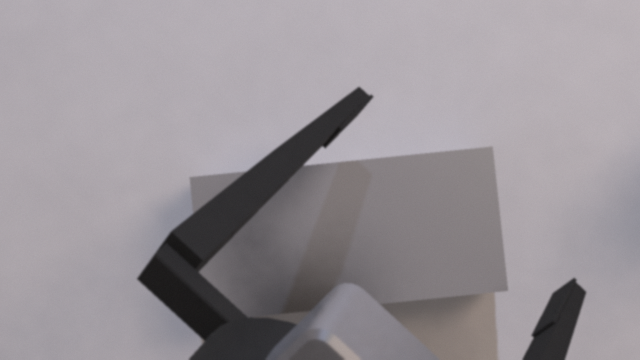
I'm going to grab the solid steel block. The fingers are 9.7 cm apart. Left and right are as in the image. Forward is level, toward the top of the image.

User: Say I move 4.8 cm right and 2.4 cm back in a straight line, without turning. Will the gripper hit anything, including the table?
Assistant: No.
